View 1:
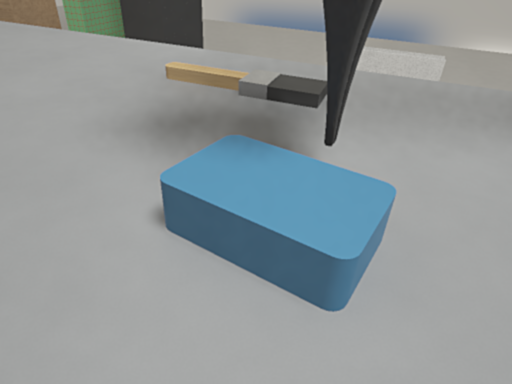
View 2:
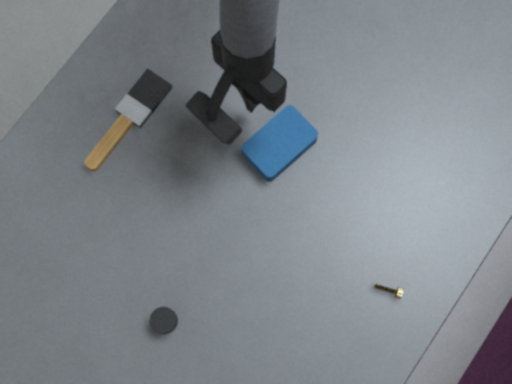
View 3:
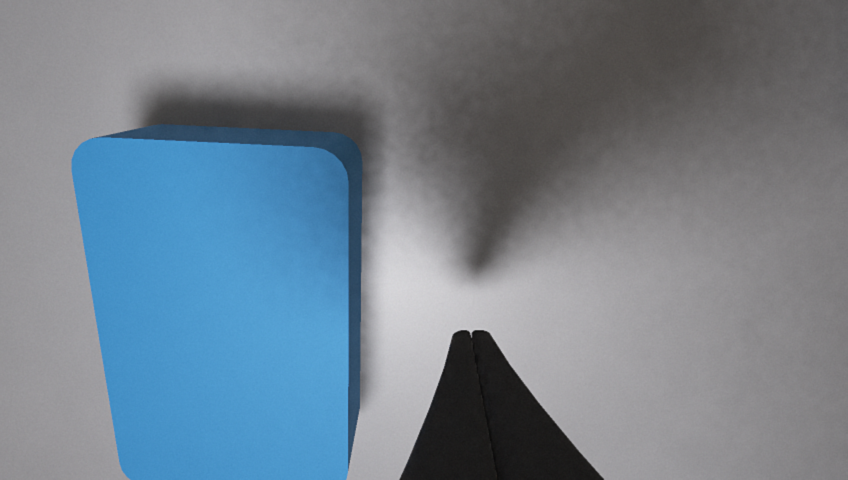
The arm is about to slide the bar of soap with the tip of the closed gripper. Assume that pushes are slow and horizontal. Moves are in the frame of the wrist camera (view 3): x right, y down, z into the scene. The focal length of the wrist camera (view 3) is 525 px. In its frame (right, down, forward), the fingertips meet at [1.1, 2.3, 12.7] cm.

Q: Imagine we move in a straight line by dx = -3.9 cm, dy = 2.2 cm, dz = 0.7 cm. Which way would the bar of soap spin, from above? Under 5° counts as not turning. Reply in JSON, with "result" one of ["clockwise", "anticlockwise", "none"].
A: {"result": "clockwise"}
